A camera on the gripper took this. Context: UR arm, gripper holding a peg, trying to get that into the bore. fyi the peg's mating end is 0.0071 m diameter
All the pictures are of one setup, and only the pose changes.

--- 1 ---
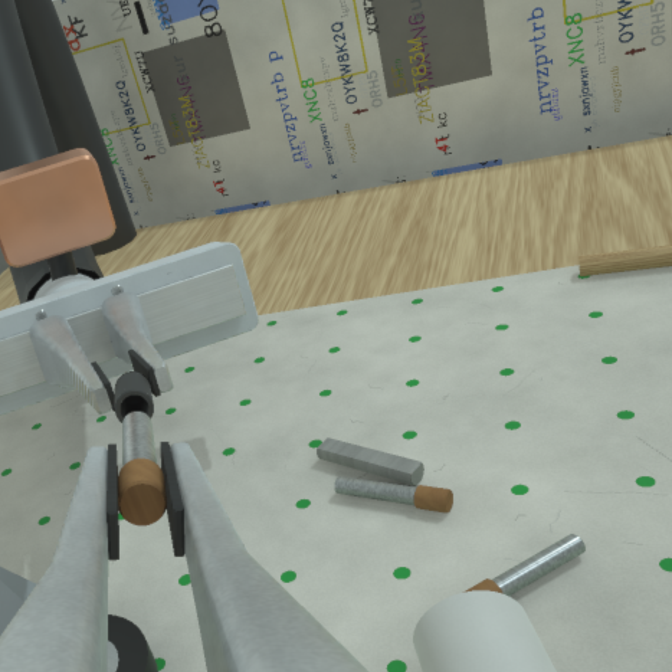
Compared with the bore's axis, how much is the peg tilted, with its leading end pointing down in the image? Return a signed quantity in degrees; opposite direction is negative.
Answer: -3
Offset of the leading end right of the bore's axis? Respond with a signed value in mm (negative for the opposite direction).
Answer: 0
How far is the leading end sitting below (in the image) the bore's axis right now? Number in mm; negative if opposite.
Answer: -2
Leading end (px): (137, 425)
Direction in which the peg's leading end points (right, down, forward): [-0.05, -0.29, 0.96]

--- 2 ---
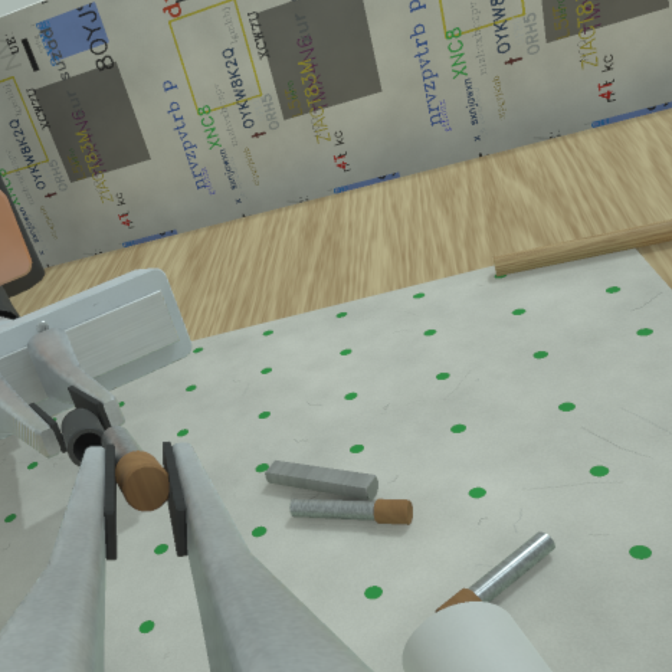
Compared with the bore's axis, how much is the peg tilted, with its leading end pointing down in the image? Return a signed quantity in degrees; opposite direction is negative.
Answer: 2
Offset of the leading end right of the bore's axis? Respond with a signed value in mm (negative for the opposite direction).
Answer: 6
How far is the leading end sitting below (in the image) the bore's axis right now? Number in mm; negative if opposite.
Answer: -2
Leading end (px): (116, 440)
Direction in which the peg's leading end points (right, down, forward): [-0.18, -0.14, 0.97]

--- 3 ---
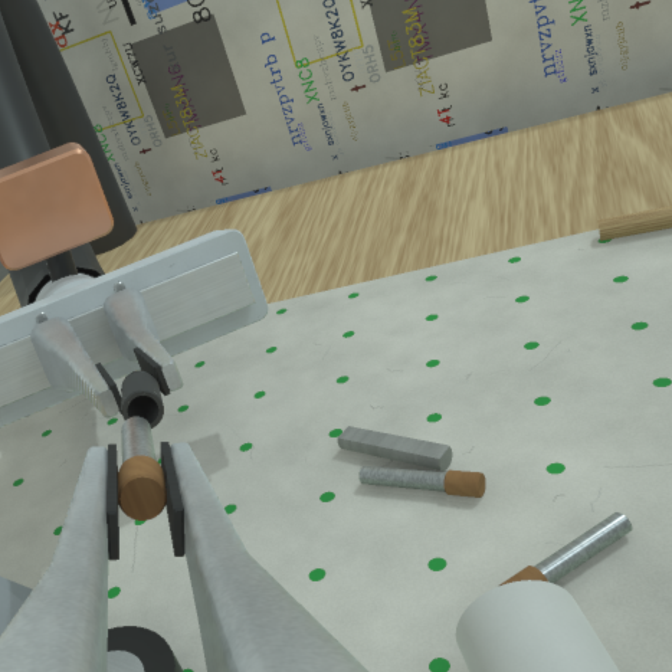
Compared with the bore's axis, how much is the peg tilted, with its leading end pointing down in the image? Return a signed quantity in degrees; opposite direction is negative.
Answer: 0
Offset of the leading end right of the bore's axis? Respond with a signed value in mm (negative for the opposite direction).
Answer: -2
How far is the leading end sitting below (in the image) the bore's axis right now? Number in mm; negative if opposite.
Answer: 3
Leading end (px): (136, 430)
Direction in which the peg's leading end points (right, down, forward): [-0.06, -0.23, 0.97]

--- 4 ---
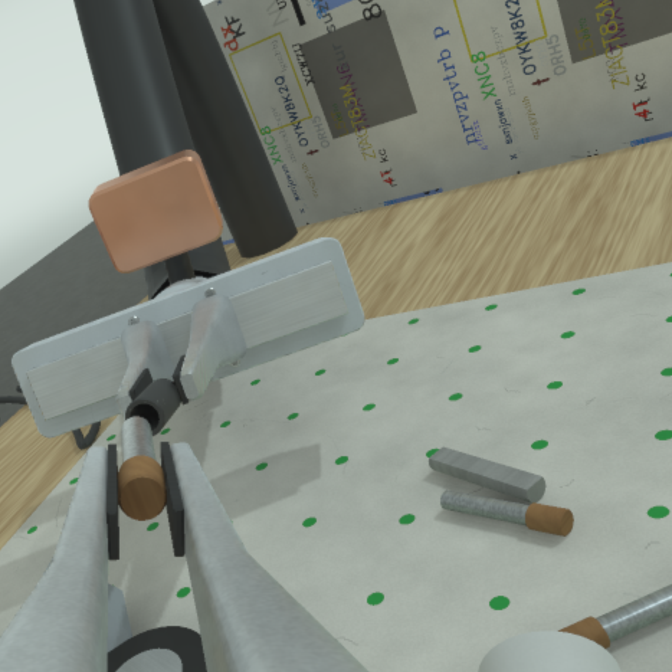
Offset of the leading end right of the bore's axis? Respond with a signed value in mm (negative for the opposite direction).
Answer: 1
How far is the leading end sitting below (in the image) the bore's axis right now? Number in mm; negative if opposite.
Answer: -1
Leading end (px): (136, 430)
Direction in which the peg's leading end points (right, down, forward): [-0.06, -0.23, 0.97]

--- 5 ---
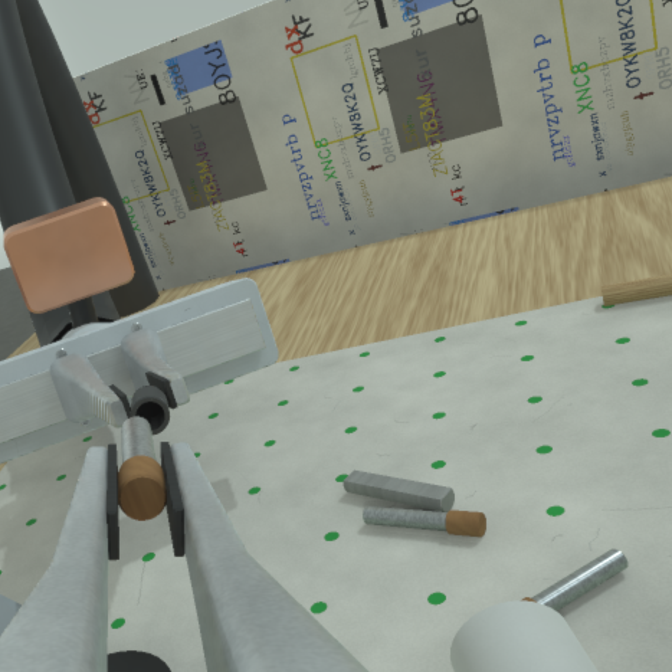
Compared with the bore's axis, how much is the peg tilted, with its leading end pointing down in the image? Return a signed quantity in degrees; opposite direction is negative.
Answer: -6
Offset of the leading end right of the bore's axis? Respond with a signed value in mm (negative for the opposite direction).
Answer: -4
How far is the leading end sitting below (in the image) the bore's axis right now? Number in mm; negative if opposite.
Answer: 0
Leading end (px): (136, 430)
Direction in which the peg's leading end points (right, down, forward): [-0.06, -0.23, 0.97]

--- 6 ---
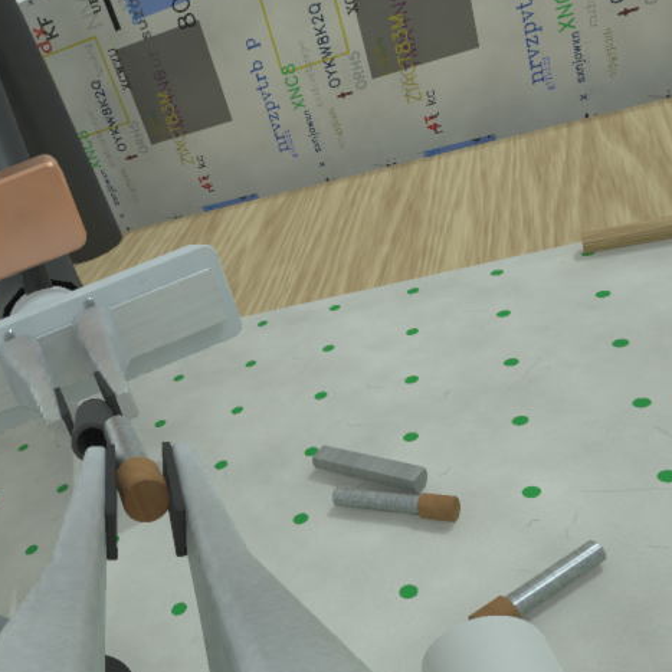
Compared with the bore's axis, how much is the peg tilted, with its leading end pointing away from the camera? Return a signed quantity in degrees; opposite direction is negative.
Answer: -1
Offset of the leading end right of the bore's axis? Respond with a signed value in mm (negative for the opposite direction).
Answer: 6
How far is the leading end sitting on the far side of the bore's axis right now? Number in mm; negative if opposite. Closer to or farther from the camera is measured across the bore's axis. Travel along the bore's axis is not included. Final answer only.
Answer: -4
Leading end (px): (118, 429)
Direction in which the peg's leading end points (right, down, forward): [-0.17, -0.25, 0.95]
